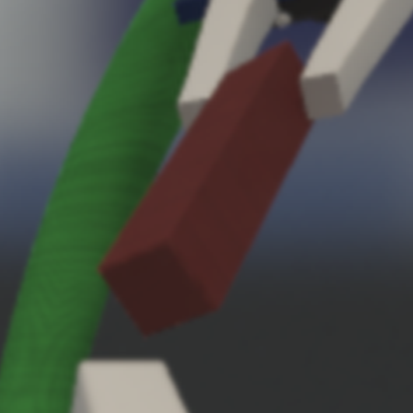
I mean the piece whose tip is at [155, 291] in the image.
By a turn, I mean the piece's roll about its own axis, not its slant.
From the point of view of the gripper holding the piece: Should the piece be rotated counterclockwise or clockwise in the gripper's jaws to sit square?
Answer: counterclockwise
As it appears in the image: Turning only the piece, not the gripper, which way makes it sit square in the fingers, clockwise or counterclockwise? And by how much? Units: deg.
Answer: clockwise, 17 degrees
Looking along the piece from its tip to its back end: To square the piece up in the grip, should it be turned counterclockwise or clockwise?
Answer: clockwise
